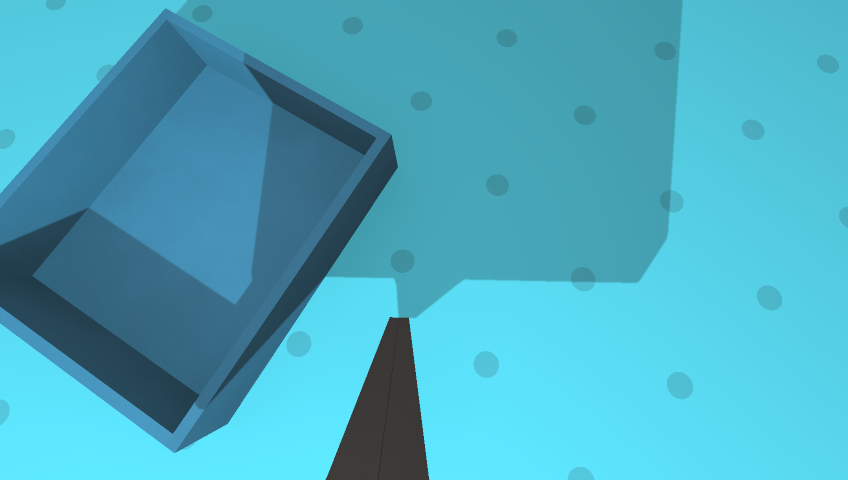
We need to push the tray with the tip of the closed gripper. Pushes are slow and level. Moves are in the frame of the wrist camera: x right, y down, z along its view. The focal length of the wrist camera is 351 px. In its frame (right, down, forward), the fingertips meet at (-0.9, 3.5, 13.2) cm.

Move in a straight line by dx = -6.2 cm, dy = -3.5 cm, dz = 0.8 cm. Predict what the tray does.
It slides along with almost no turn.
